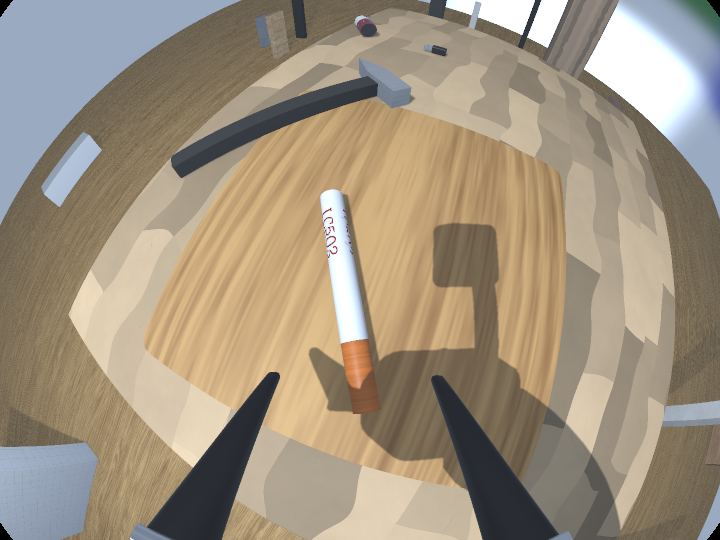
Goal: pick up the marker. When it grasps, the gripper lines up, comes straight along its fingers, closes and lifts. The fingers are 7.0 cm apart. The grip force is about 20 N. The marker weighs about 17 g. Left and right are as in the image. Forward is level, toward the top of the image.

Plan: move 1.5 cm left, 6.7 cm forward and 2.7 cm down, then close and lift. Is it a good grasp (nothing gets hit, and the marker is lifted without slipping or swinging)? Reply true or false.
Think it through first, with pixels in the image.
Open fingertips: (275, 263) and (388, 266)
Their height above the table: 1.0 cm
Way in: clear.
The fingers overlap it by 0.9 cm from their tips.
Width at the pads: 1.6 cm
Once gripped, the pads press on it about 25° from head-on.
Weight: about 17 g
Center of mass: (346, 292)
The pads can hold that.
Answer: true
